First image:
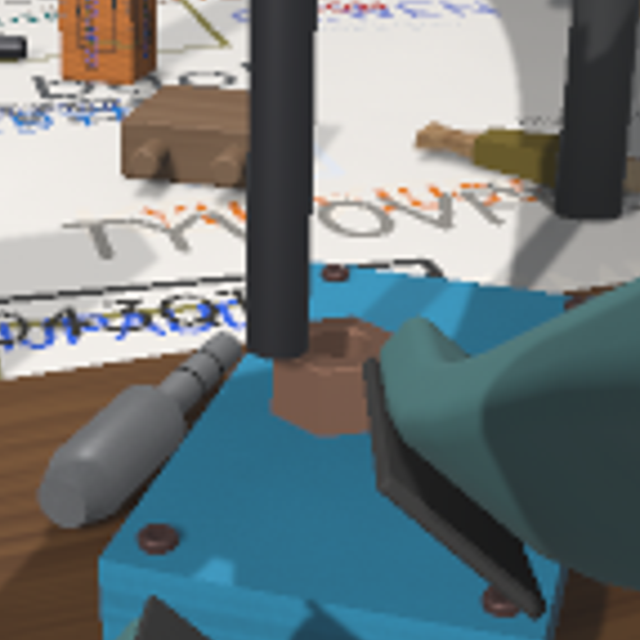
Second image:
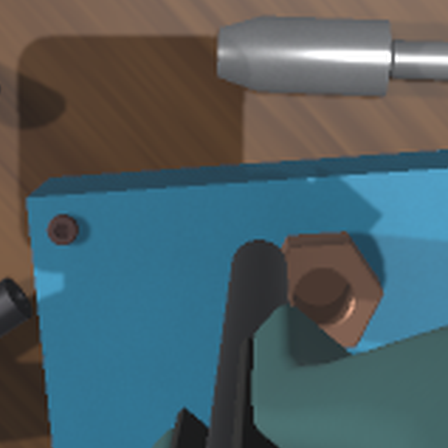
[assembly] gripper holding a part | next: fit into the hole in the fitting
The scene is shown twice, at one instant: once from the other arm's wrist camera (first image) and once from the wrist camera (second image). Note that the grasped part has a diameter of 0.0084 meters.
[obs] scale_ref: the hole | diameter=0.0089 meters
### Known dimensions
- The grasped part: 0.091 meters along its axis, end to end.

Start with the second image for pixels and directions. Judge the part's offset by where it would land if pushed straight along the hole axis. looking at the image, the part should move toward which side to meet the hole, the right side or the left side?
the right side
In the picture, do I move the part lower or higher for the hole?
Move it lower in the picture.
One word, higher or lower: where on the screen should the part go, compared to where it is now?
lower
